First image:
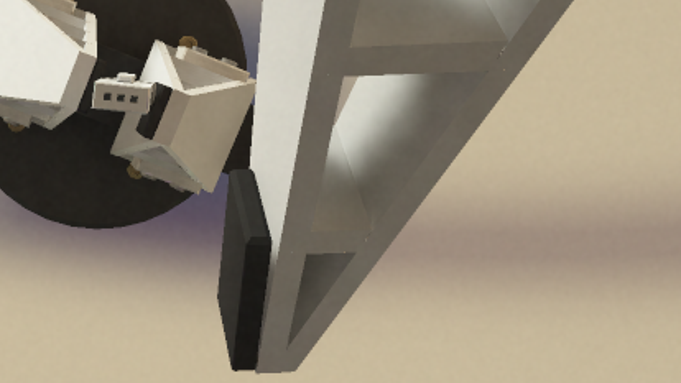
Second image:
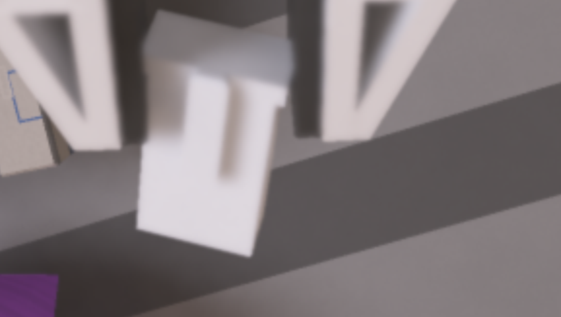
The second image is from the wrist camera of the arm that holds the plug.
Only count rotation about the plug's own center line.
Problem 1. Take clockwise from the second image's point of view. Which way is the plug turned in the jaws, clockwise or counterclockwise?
clockwise
